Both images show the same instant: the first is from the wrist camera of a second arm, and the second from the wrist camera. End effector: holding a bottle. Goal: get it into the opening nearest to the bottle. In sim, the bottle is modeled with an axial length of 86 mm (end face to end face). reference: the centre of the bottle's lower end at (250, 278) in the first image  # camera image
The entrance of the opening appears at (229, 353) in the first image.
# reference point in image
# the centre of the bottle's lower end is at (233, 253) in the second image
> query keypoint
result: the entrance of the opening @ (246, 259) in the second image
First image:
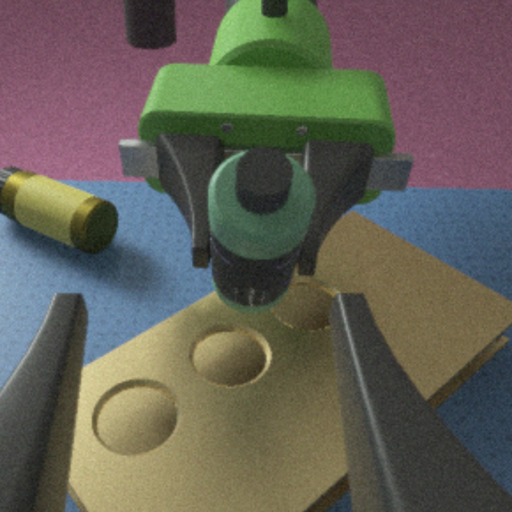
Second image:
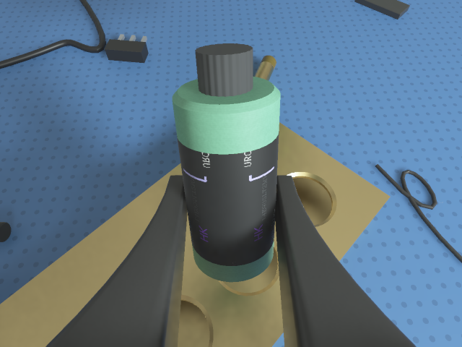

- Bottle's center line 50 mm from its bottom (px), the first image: (257, 226)
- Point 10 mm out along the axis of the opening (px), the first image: (230, 340)
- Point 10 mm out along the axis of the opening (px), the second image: (247, 253)
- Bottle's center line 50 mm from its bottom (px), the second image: (228, 154)
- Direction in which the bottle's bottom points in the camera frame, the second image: [0.04, 0.85, 0.53]
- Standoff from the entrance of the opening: 41 mm
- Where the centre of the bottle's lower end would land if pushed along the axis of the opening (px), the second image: (232, 278)
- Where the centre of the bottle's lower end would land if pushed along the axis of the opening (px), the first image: (247, 338)

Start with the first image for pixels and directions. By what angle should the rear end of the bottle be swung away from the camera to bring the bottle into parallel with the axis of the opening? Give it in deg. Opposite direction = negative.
25.0

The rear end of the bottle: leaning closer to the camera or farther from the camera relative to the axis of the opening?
Closer

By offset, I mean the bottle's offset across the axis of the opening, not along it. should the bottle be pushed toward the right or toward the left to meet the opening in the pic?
toward the left

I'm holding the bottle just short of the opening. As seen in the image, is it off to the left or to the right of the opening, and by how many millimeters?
To the right, 9 mm

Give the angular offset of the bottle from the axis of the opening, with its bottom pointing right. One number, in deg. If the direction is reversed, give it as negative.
-1.1

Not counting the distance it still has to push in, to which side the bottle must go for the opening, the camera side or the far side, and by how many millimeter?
To the camera side, 11 mm.

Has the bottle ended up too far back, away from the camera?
Yes

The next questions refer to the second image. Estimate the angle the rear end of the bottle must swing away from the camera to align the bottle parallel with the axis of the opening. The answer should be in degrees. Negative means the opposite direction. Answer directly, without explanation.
-24.6
